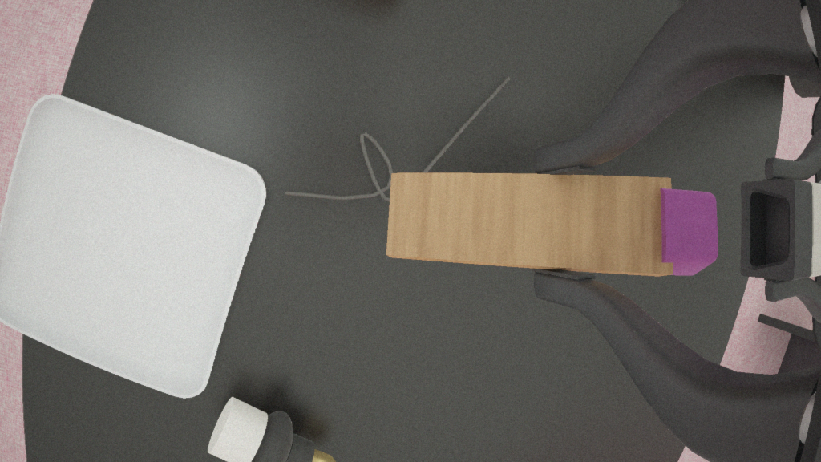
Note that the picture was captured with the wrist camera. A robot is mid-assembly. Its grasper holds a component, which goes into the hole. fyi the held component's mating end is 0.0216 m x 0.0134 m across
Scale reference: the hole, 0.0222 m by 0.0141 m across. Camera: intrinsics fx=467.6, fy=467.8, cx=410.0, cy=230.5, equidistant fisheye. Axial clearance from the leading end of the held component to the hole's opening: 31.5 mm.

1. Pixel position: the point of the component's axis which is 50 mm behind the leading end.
(507, 220)
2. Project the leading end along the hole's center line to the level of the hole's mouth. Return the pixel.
(767, 229)
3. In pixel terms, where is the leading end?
(704, 230)
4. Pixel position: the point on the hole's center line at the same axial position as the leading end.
(704, 229)
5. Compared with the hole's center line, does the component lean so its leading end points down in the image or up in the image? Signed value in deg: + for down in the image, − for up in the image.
3
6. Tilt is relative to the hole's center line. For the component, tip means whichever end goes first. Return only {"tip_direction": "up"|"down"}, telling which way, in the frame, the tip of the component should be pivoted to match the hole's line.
{"tip_direction": "up"}
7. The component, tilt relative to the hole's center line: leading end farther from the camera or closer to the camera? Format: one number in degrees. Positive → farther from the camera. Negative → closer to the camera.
-22
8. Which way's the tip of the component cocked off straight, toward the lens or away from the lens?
Toward
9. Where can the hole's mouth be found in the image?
(767, 229)
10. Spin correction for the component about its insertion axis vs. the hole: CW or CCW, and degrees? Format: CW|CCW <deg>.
CW 8
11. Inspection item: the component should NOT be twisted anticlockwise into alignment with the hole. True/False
True
